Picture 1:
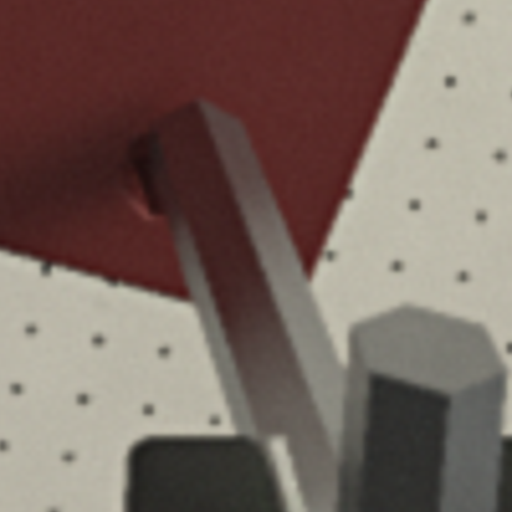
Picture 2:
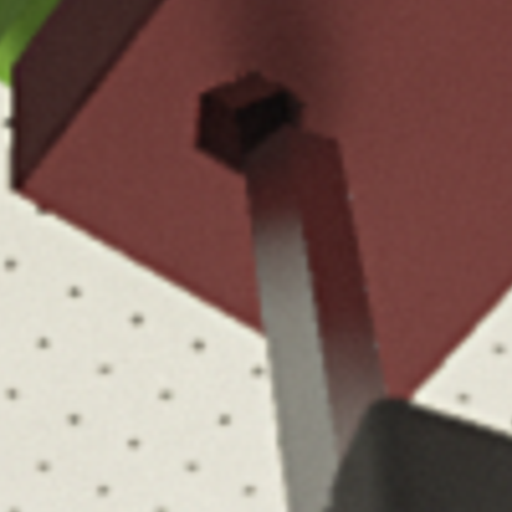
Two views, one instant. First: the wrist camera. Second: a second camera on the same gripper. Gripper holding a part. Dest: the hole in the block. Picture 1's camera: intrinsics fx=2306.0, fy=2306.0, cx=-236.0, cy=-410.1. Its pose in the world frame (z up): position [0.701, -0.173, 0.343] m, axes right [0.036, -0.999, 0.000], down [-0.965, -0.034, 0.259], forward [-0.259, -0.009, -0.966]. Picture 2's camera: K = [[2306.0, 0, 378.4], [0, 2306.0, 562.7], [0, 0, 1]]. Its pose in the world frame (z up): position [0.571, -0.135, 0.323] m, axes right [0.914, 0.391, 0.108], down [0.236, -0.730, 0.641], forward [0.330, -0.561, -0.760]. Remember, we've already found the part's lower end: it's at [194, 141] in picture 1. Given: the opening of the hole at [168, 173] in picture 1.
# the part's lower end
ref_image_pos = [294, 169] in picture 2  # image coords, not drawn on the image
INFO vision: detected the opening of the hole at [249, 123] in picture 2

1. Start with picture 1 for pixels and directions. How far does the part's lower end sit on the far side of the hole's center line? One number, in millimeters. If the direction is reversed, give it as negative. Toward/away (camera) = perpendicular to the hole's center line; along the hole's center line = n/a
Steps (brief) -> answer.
Picture 1: tip at [194, 141], hole at [168, 173]
Picture 2: tip at [294, 169], hole at [249, 123]
Let g be the gap along the axis, d the offset away from picture 1's camera, and s the offset to the right in picture 1
s ≈ 2.8 mm
In picture 1 it looks -1.8 mm out along the axis: 0.51 g + 0.86 d - 0.01 s = -1.8
In picture 2 it looks 2.9 mm across the axis (right is positive): -1.0 d - 0.1 s = 2.9
Solving: g = 1.9 mm, d = -3.2 mm
=> -3.2
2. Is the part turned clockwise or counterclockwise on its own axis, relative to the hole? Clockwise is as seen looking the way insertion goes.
counterclockwise
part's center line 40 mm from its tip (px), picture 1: [309, 455]
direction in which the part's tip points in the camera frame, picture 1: [0.00, -0.26, 0.97]
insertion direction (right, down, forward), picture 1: [0.00, -0.26, 0.97]
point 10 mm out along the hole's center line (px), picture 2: [258, 196]
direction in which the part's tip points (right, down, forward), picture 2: [-0.11, -0.64, 0.76]
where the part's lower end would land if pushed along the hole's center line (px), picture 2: [292, 156]
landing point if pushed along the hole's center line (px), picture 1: [190, 129]
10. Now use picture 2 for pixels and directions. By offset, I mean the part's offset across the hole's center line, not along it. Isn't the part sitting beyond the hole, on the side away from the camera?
Yes
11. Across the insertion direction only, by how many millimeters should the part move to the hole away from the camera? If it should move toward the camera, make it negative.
-3.1 mm
